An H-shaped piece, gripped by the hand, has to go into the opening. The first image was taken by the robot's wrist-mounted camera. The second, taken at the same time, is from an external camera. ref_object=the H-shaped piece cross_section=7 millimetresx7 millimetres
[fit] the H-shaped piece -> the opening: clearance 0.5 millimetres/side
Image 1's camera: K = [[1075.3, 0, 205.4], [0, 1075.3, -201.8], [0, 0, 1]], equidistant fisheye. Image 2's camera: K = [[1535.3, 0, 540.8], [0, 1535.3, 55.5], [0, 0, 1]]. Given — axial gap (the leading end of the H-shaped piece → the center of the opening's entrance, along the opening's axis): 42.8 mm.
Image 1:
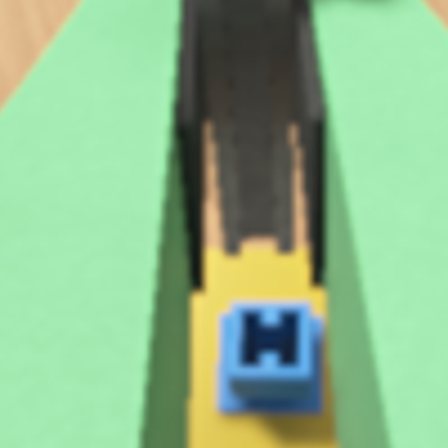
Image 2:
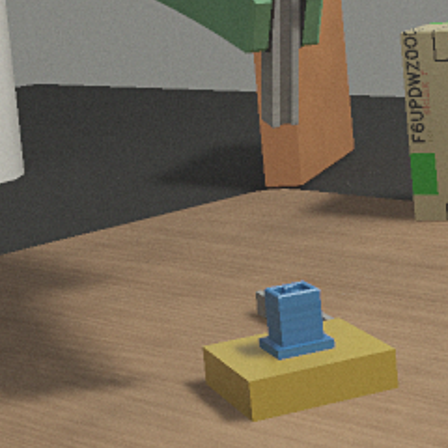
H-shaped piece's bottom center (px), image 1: [258, 228]
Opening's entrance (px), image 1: [270, 338]
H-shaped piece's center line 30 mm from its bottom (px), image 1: [246, 21]
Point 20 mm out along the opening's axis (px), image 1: [269, 295]
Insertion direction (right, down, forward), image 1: [0.05, 0.70, 0.71]
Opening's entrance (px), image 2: [291, 288]
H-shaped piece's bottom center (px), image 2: [280, 123]
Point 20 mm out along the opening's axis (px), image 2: [284, 211]
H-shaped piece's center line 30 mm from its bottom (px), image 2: [280, 9]
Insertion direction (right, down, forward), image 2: [0.07, 0.99, 0.10]
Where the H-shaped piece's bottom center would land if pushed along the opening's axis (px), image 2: [295, 287]
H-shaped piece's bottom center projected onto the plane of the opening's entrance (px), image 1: [262, 340]

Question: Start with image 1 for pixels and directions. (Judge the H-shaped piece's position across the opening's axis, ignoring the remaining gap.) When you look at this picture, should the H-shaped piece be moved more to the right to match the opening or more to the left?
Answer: right

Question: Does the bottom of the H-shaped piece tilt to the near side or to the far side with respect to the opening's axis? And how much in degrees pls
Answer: Near side, 12°

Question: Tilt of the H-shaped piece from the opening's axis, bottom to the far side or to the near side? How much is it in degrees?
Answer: Near side, 12°

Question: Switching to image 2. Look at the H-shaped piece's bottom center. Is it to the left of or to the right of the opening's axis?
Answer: Right
